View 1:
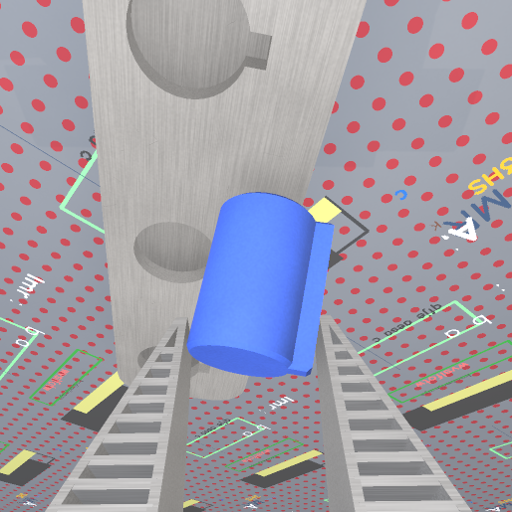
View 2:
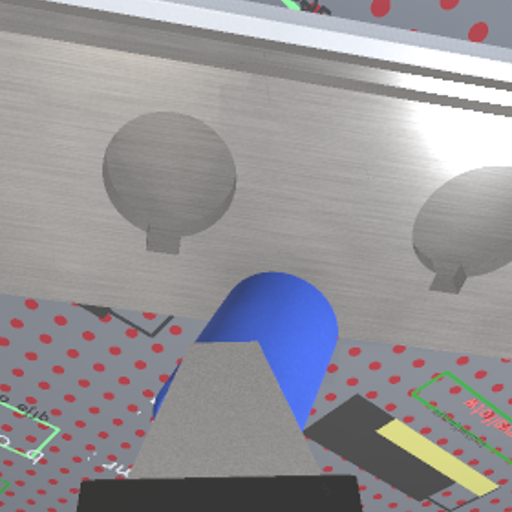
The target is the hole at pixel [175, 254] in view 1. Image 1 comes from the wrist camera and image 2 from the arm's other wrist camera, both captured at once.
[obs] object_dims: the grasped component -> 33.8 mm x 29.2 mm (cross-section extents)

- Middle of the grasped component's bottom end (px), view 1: [268, 219]
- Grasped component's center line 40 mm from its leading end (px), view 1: [242, 346]
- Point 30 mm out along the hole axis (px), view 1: [162, 320]
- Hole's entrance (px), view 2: [169, 179]
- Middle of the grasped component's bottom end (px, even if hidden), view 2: [280, 324]
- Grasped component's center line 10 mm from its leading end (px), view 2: [268, 345]
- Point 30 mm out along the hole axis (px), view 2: [158, 258]
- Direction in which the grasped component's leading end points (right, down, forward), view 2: [0.34, -0.58, 0.74]
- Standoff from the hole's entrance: 11 mm
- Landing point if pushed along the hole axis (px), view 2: [278, 296]
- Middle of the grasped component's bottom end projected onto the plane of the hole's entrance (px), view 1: [269, 196]
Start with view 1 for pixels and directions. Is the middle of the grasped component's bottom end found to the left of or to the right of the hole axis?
Right
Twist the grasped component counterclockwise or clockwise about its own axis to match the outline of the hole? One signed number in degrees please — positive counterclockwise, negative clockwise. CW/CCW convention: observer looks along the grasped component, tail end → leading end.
-10
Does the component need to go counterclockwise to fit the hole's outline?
No
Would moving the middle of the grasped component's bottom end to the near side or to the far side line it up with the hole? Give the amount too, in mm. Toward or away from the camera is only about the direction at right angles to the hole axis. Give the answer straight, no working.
Far side, 30 mm
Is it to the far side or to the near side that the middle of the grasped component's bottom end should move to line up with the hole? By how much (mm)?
Far side, 30 mm
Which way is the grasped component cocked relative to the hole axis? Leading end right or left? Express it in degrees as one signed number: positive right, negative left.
6
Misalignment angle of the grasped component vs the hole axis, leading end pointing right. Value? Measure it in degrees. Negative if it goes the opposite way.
6
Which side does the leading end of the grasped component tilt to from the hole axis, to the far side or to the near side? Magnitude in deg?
Near side, 20°
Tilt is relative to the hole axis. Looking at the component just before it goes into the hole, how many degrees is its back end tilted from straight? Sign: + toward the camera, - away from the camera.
-20°
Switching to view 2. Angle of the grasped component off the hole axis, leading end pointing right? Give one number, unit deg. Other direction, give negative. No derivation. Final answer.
19
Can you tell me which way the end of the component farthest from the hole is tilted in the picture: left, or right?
Left
